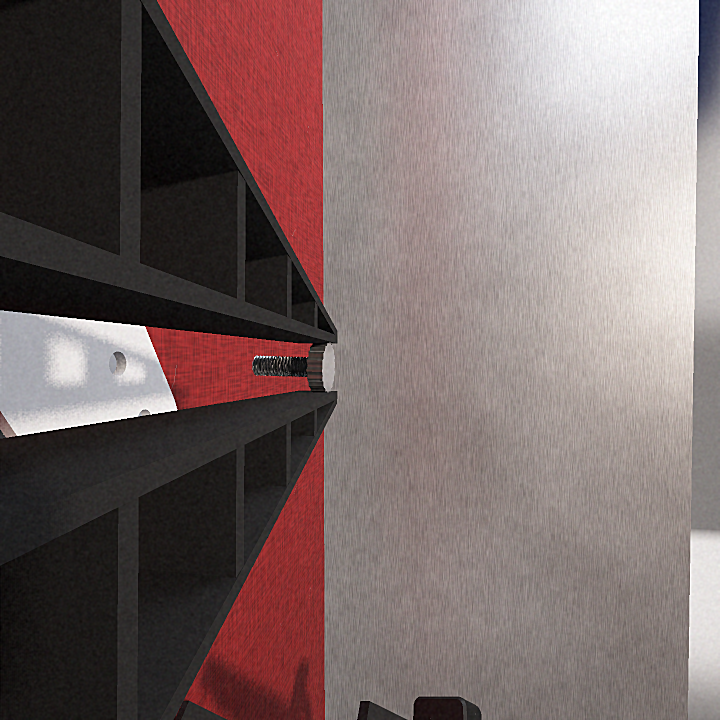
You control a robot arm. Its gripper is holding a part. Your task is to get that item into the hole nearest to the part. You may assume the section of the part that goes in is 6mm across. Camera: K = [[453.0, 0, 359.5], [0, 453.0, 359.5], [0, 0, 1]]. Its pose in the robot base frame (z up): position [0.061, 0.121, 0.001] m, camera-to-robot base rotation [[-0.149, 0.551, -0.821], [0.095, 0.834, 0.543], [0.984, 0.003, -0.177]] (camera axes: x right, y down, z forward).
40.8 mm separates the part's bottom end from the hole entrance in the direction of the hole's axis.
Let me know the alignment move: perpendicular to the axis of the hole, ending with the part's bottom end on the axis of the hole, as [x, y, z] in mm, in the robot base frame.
[4.2, -3.2, 0.0]
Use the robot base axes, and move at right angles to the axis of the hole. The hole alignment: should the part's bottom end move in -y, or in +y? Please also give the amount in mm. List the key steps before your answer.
Move down in the image ≈ -0.3 mm, along [0.56, 0.83, 0.00]
Move away from the camera ≈ -5.3 mm, along [-0.83, 0.56, 0.00]
y: -0.3 × 0.83 + -5.3 × 0.56 = -3.2 mm
=> -y, 3.2 mm
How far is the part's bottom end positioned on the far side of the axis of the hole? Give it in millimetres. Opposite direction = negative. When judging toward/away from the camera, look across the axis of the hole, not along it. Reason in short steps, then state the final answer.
Tip at [255, 365], hole at [117, 363]
Gap along the axis ≈ 40.8 mm
Pushed straight in, it lands at [130, 364]
Its miss has a component of 12.2 px away from the camera
Scale that way ≈ 2.29 px/mm
Offset = 12.2 / 2.29 = 5.3 mm
=> 5.3
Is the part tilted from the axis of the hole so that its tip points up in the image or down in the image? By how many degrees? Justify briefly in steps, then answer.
Tip at [255, 365]
20 mm back along its center line: [322, 367]
If it were straight, that would be at [322, 365]
The difference has a component of 1.6 px down in the image
At about 3.54 px/mm, that's 1.6 / 3.54 = 0.5 mm
Its tail end leans asin(0.5 / 20) = 1° that way, so its tip points up in the image
=> Up, 1°
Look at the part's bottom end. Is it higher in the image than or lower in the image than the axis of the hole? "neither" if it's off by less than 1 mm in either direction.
neither
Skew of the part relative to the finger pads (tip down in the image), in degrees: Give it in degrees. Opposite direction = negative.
-1
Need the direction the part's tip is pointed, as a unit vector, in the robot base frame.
[-0.02, -0.01, -1.00]
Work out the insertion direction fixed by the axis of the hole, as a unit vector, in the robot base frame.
[0.00, 0.00, -1.00]
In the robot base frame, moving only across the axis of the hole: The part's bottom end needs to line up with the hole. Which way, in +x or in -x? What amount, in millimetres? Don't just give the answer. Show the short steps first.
Move down in the image ≈ -0.3 mm, along [0.56, 0.83, 0.00]
Move away from the camera ≈ -5.3 mm, along [-0.83, 0.56, 0.00]
x: -0.3 × 0.56 + -5.3 × -0.83 = 4.2 mm
=> +x, 4.2 mm
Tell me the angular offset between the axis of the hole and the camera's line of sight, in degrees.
52°
